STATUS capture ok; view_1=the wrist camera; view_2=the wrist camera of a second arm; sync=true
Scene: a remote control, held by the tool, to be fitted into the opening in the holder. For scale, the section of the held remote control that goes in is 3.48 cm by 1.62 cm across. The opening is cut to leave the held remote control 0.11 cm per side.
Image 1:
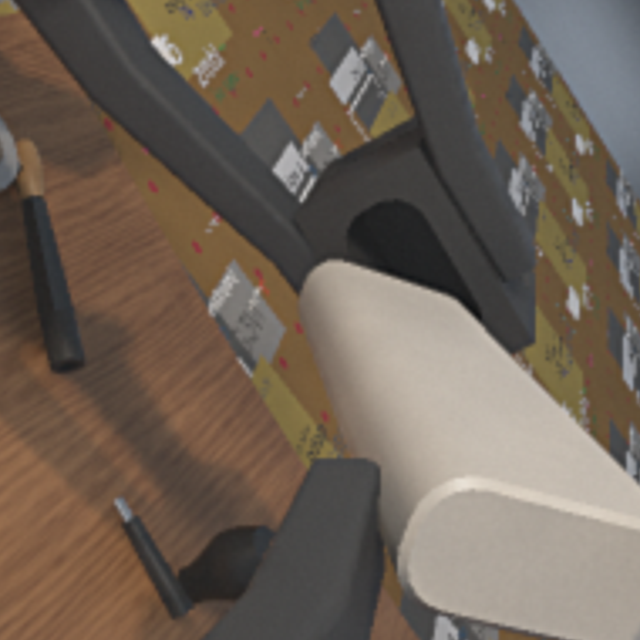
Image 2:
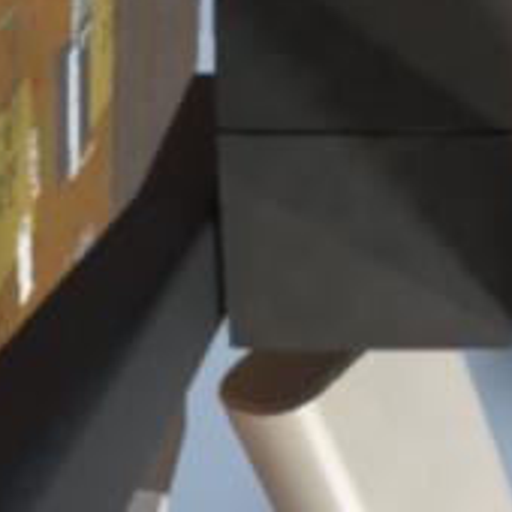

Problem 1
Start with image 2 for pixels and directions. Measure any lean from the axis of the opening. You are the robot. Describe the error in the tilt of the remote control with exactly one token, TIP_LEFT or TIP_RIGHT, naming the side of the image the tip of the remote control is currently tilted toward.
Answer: TIP_LEFT

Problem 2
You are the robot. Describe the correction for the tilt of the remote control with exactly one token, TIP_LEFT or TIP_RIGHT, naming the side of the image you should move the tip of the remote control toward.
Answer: TIP_RIGHT

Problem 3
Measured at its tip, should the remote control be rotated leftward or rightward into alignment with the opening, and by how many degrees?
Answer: Rightward, 17.2°

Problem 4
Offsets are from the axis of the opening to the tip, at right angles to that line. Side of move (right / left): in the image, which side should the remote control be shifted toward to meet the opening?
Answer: Right

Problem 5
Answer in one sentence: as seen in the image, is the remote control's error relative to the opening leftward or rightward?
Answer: Its error is leftward.

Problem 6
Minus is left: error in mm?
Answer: -6.0 mm
